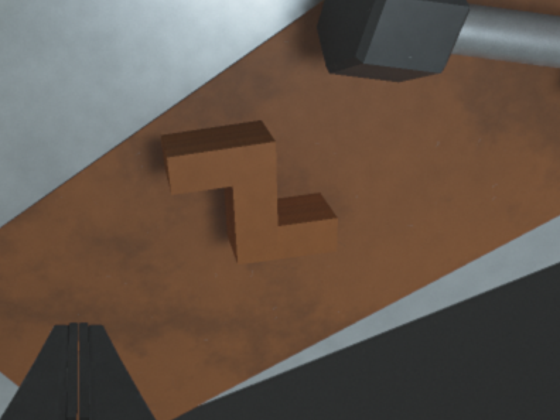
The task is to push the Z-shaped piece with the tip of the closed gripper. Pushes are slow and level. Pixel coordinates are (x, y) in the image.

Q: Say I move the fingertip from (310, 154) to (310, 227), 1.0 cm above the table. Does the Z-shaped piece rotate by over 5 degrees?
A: Yes.
